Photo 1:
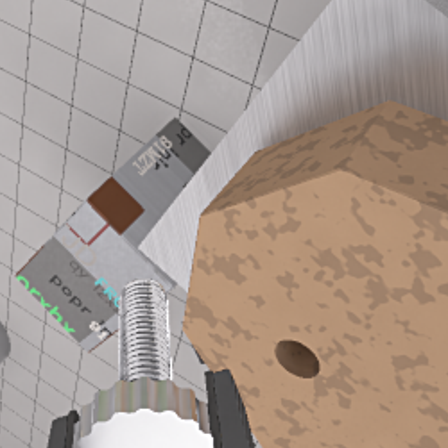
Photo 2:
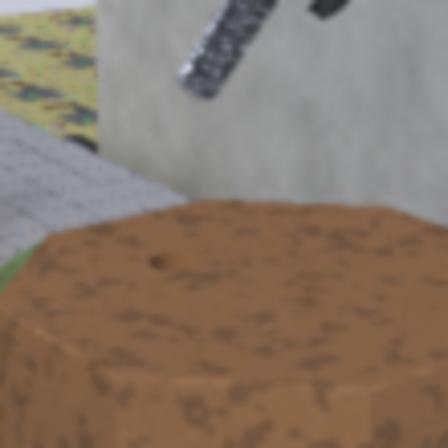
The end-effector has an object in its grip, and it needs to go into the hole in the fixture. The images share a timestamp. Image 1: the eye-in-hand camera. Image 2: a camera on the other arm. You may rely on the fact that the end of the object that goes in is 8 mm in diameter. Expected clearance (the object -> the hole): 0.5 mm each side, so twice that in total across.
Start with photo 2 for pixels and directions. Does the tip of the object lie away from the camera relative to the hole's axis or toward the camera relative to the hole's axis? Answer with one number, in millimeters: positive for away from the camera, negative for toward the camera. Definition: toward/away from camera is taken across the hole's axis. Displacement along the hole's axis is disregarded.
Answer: 30.5
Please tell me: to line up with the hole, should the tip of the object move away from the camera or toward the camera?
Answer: Toward
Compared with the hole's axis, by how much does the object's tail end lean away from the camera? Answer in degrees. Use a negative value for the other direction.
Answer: -19
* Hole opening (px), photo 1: (296, 359)
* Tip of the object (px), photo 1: (143, 296)
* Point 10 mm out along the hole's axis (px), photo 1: (274, 396)
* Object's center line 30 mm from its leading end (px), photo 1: (145, 426)
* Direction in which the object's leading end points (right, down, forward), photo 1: [0.01, -0.38, 0.93]
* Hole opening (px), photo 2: (177, 261)
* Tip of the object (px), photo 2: (195, 87)
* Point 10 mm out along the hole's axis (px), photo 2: (177, 199)
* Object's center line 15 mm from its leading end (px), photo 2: (239, 19)
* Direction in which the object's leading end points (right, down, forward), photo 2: [-0.51, 0.74, 0.44]
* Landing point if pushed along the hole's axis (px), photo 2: (195, 202)
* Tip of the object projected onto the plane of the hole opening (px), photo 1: (201, 229)
